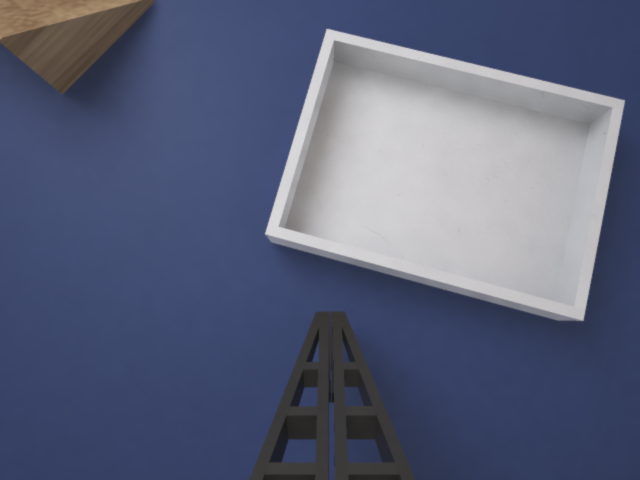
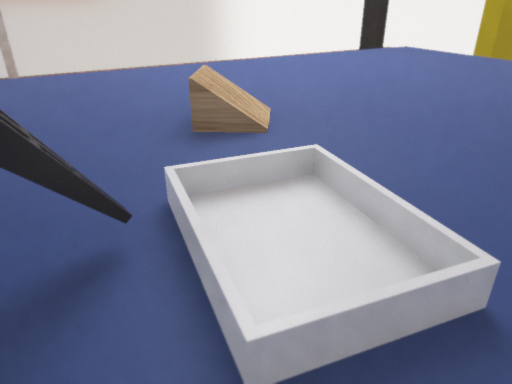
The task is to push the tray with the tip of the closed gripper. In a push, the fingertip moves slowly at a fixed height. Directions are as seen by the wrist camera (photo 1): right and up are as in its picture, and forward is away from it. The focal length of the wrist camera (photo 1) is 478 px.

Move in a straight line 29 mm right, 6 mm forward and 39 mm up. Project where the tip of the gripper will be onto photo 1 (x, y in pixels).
(406, 212)

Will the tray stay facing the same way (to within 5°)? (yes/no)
yes

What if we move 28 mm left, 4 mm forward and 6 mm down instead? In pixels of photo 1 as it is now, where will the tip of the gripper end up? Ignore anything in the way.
(257, 330)

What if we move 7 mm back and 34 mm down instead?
(330, 414)
